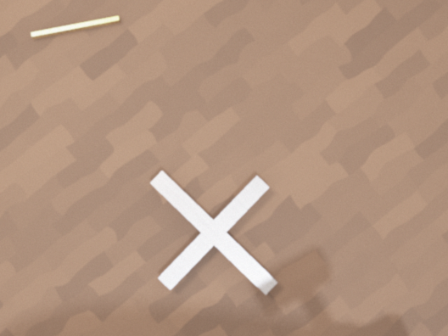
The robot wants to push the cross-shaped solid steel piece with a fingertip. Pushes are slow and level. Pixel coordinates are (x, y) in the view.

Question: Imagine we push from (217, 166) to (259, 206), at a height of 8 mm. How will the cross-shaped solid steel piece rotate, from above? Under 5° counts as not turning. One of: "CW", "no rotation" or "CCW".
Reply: CW
